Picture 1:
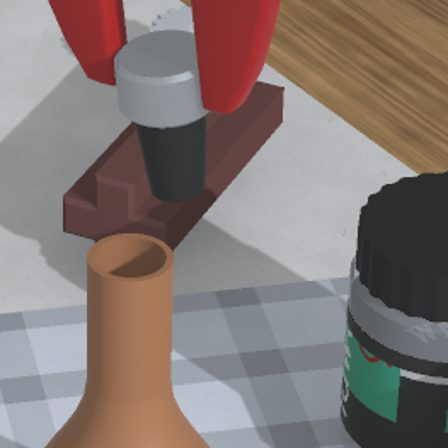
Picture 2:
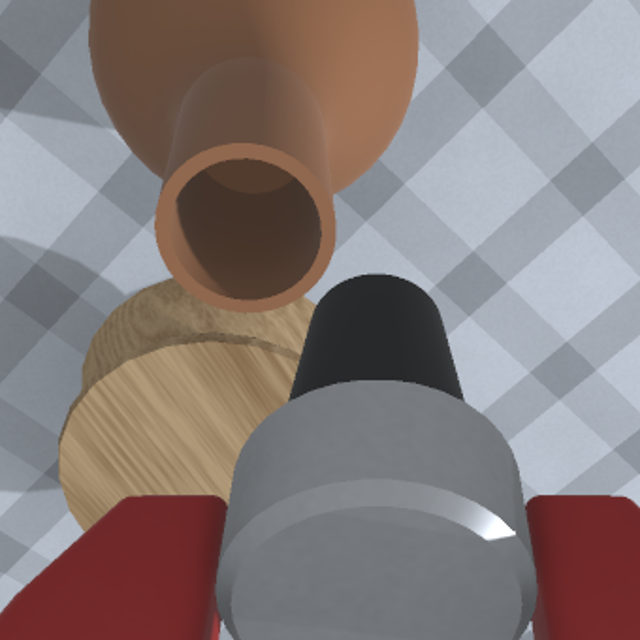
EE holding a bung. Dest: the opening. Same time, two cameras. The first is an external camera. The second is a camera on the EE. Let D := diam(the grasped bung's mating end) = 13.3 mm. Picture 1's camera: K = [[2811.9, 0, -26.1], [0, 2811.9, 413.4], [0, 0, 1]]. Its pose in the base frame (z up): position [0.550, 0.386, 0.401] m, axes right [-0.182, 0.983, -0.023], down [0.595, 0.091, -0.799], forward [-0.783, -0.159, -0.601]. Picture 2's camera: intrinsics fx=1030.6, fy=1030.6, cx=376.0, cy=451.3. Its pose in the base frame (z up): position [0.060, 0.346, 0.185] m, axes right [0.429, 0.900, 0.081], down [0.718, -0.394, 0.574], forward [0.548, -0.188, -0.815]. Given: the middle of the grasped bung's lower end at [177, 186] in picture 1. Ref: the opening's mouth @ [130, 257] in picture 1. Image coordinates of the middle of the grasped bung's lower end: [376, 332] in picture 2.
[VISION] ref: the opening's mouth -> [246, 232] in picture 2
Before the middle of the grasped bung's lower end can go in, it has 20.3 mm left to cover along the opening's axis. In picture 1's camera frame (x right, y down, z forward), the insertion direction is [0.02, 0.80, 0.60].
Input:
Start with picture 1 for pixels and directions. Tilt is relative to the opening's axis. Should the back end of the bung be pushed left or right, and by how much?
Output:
Right, 6.3°
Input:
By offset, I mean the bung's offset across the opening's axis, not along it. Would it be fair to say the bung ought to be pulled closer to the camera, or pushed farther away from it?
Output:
pushed
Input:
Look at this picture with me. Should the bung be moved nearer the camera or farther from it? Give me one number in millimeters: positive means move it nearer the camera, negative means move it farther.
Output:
-5.9 mm
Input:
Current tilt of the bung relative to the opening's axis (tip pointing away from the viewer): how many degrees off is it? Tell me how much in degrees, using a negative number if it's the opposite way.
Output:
1.3
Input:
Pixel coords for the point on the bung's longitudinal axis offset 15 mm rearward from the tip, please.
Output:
[170, 119]
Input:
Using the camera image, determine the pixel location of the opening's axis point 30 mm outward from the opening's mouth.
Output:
[131, 126]
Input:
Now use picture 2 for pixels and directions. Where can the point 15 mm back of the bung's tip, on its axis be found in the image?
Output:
[376, 452]
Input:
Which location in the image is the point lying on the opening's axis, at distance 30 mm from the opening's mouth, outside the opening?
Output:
[236, 401]
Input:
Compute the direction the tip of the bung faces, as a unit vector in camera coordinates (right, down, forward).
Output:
[0.00, -0.64, 0.77]
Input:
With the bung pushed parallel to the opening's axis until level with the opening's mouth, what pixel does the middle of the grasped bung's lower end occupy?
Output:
[359, 230]
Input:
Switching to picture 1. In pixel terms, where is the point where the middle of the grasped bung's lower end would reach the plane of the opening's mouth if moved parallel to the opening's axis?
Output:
[175, 274]
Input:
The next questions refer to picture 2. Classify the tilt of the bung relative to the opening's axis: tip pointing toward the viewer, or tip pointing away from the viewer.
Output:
Toward
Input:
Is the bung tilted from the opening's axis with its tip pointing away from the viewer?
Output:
No
